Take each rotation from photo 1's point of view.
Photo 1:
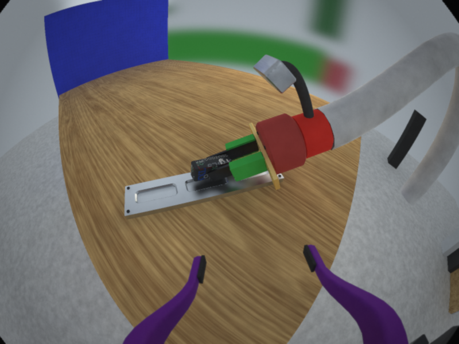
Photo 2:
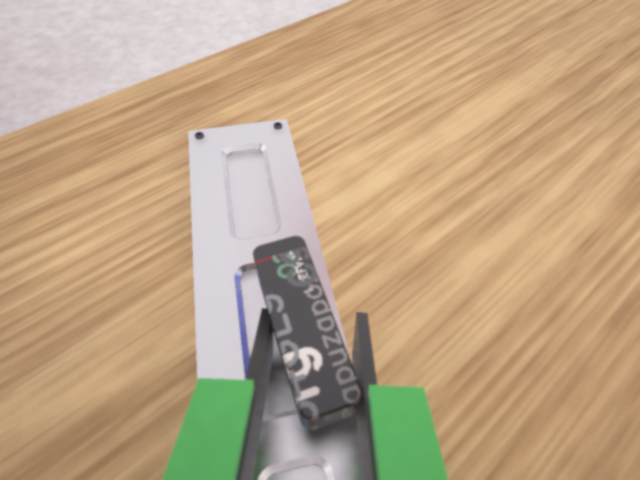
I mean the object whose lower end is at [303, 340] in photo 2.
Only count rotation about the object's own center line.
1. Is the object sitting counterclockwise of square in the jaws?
Yes
